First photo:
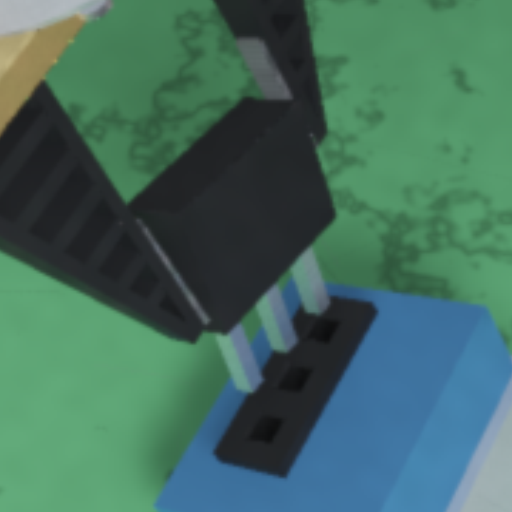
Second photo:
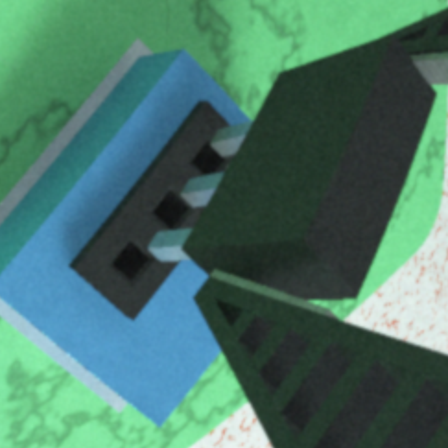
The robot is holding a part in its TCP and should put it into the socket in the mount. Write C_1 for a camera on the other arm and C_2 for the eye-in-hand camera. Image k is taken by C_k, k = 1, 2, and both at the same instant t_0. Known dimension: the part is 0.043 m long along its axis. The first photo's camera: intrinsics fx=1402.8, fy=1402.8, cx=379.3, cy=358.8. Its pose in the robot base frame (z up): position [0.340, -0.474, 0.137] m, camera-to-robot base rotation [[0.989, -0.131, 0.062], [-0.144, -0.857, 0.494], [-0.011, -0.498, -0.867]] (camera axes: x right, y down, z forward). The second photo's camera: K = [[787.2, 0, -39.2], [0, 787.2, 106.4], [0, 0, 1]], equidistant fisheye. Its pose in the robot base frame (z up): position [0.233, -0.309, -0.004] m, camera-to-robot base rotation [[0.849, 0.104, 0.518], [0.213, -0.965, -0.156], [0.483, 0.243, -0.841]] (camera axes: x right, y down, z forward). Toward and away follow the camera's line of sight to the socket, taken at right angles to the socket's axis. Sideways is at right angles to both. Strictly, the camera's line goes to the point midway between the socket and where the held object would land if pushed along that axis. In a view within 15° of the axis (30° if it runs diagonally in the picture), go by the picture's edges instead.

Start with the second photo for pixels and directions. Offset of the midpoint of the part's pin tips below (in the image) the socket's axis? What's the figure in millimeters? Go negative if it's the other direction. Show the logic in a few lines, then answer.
Tip at (191, 193), socket at (172, 210)
Gap along the axis ≈ 5.0 mm
Pushed straight in, it lands at (178, 190)
Its miss has a component of 20.3 px toward the top of the picture
Scale that way ≈ 5.46 px/mm
Offset = 20.3 / 5.46 = 3.7 mm
Final answer: -3.7
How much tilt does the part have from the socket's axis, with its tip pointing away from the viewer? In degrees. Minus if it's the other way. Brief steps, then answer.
Tip at (191, 193)
30 mm back along its center line: (313, 171)
If it were straight, that would be at (291, 210)
The difference has a component of 17.5 px away from the viewer
At about 5.25 px/mm, that's 17.5 / 5.25 = 3.3 mm
Its tail end leans asin(3.3 / 30) = 6° that way, so its tip points toward the viewer
Final answer: -6
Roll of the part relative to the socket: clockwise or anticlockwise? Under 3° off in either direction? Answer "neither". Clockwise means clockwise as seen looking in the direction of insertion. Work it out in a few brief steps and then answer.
Across its tip, its midline runs from (185, 186) to (197, 199)
Matched to the socket, that would run from (185, 186) to (197, 199)
So it's rolled about 0°
Final answer: neither
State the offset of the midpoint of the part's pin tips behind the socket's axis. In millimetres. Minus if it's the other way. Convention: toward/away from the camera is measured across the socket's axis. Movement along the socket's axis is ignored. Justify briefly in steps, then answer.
The second photo: tip at (191, 193), socket at (172, 210)
The first photo: tip at (285, 345), socket at (293, 376)
Let g be the gap along the axis, d the offset away from the second photo's camera, and s the offset downward in the second photo
s ≈ -3.7 mm
In the second photo it looks 2.7 mm out along the axis: 0.48 g + 0.88 d + 0.02 s = 2.7
In the first photo it looks 5.8 mm out along the axis: 0.71 g - 0.3 d - 0.63 s = 5.8
Solving: g = 5.1 mm, d = 0.4 mm
Final answer: +0.4
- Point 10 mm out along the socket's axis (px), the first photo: (272, 344)
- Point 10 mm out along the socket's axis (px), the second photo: (199, 216)
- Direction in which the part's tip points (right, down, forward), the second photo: [-0.36, 0.19, 0.91]
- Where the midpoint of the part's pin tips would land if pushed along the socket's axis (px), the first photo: (295, 361)
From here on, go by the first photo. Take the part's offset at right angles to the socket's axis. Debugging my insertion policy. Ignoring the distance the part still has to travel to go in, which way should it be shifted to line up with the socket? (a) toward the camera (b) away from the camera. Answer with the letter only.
a
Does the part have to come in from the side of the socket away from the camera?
Yes
